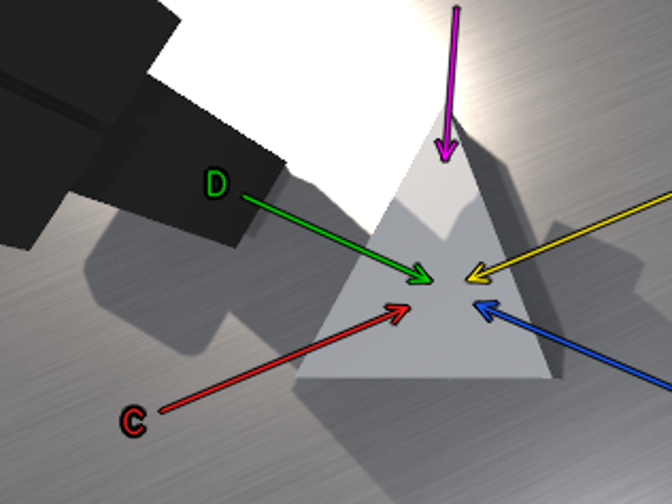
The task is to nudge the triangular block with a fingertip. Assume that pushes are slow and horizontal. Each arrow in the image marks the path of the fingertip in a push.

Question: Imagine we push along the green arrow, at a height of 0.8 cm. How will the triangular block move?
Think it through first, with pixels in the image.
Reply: The push goes from (243, 196) to (428, 280).
In the image, it goes mostly right.
The center of mass is at (443, 286). Projected to the push's height, it's at (447, 288).
The push's line passes through the center of mass.
Pushing right, through the center of mass, slides it with almost no turn.
Answer: It slides along with almost no turn.
